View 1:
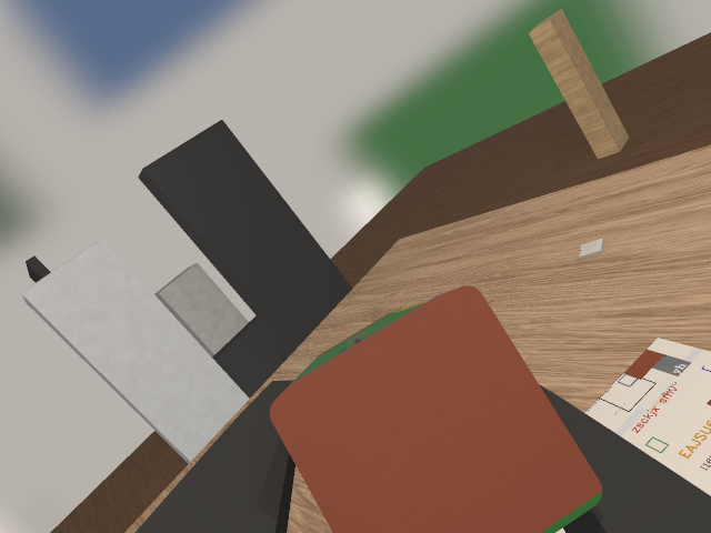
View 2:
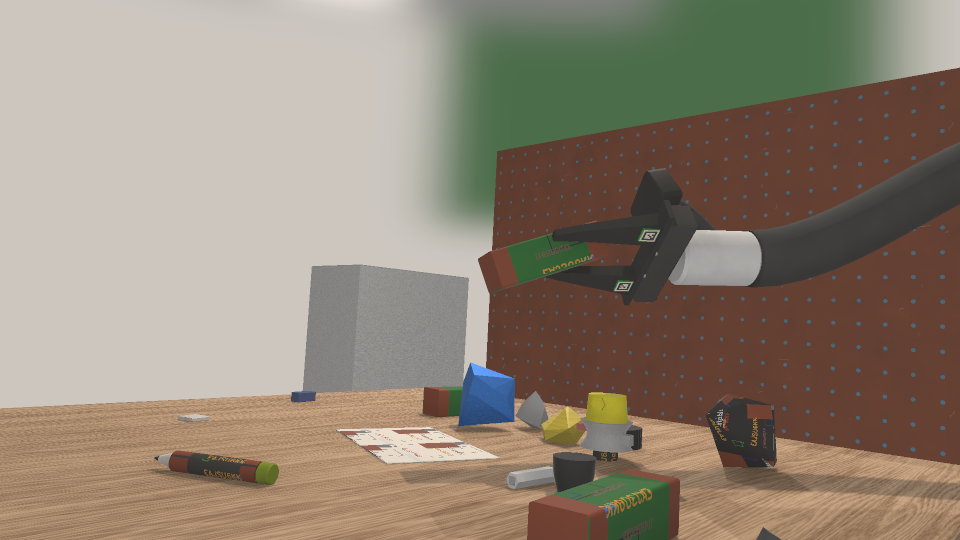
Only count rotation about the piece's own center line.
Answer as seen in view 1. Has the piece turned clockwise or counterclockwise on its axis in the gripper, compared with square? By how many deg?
29 degrees counterclockwise

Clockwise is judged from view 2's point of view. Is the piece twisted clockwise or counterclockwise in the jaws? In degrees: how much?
29 degrees clockwise

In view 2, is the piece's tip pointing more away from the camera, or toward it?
Toward
